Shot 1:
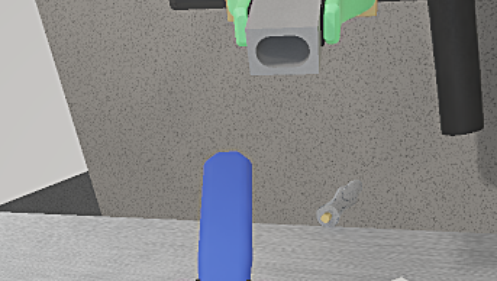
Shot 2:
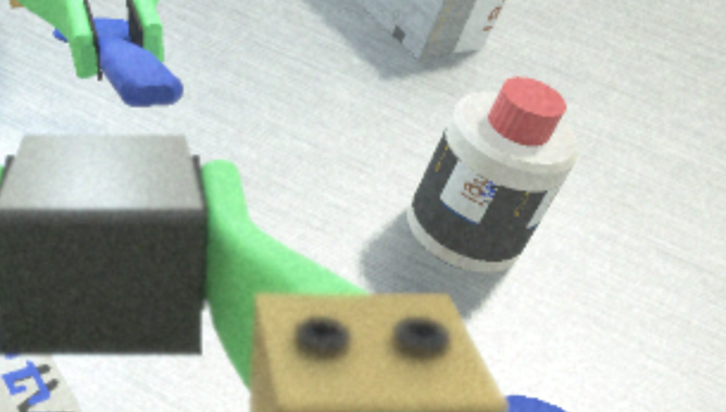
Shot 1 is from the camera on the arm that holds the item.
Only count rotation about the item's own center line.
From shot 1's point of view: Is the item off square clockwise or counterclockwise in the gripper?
Counterclockwise

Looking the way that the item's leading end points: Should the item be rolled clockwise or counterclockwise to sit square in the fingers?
Clockwise

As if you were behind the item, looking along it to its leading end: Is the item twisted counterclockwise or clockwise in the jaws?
Counterclockwise

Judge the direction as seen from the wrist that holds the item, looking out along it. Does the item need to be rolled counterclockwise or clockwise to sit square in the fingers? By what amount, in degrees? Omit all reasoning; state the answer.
Clockwise, 5°
